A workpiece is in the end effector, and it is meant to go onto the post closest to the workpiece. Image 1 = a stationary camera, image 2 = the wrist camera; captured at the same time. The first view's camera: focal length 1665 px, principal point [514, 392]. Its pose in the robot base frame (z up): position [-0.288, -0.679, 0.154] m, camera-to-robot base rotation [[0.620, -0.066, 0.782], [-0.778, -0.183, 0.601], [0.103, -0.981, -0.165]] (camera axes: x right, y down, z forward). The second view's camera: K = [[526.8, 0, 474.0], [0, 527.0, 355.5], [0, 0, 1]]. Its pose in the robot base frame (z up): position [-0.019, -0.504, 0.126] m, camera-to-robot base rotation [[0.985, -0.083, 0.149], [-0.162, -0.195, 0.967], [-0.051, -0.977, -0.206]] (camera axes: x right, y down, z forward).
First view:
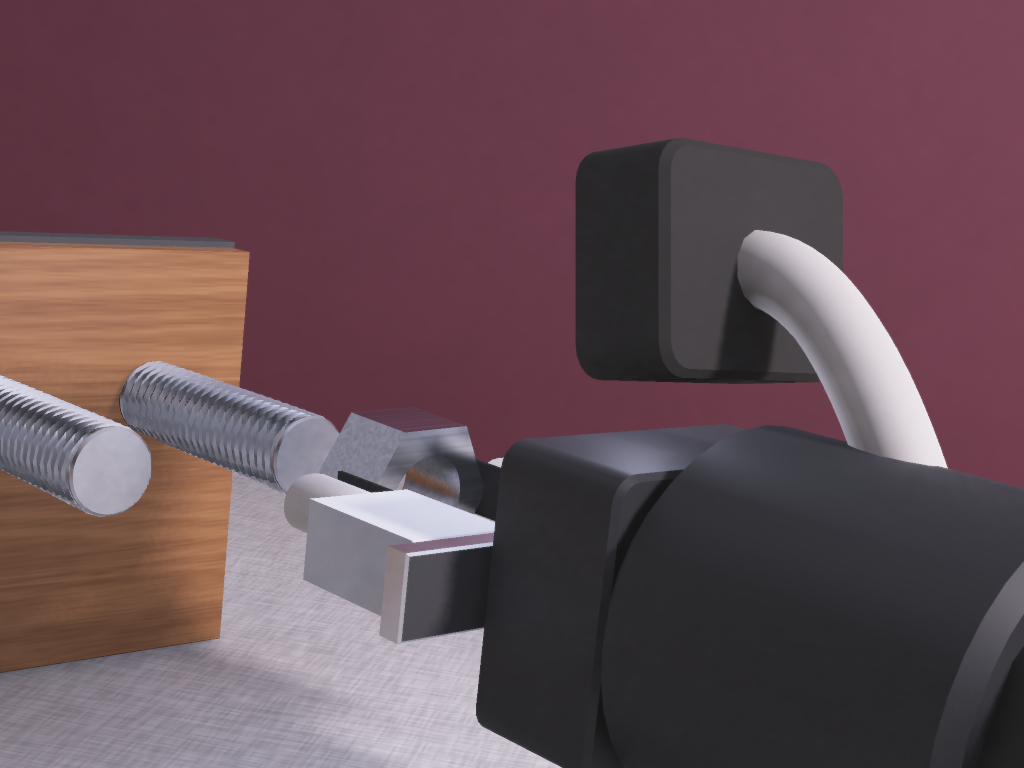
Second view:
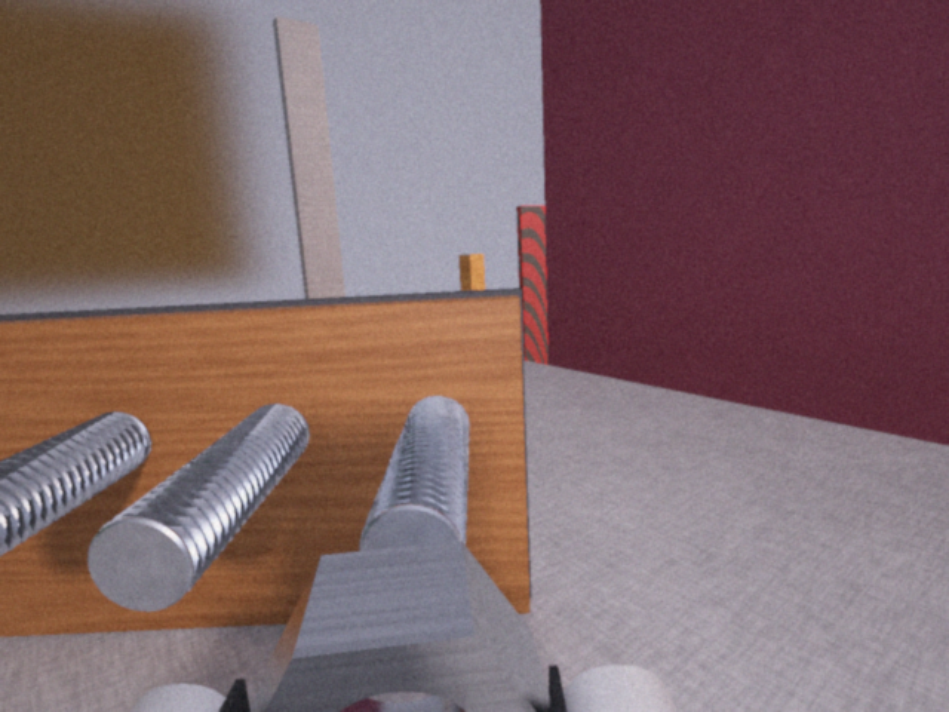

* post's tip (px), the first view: [309, 457]
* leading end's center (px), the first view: [372, 479]
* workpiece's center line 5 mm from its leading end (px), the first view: [388, 485]
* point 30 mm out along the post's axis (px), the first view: [390, 487]
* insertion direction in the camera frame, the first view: [-0.67, -0.19, 0.72]
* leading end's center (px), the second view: [402, 645]
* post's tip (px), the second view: [411, 555]
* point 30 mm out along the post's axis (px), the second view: [383, 691]
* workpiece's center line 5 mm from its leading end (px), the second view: [401, 674]
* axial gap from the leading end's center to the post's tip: 22.1 mm
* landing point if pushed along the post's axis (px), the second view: [418, 555]
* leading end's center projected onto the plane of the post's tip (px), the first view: [314, 457]

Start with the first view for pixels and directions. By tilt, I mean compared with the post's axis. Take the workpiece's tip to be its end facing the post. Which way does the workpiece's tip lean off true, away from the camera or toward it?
Toward

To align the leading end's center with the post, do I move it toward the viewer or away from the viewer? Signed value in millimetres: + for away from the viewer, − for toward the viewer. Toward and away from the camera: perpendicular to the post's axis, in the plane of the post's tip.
-1.2

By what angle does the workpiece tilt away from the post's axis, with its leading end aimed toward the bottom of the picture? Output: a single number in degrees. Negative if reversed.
-1.1

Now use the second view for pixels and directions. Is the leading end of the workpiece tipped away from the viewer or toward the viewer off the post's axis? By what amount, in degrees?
toward, 1.8°
